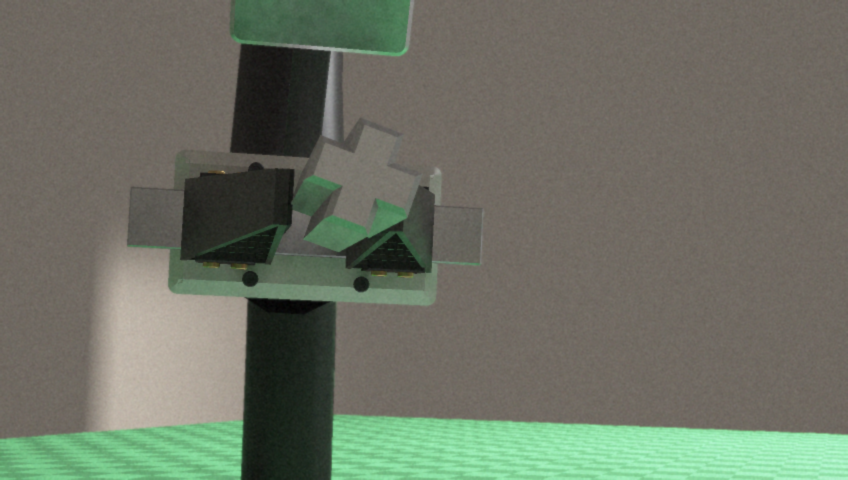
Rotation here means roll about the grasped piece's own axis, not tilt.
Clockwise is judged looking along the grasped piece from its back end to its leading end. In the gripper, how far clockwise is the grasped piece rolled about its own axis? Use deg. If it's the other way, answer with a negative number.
-17
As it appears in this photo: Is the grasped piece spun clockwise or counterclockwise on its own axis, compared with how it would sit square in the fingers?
clockwise
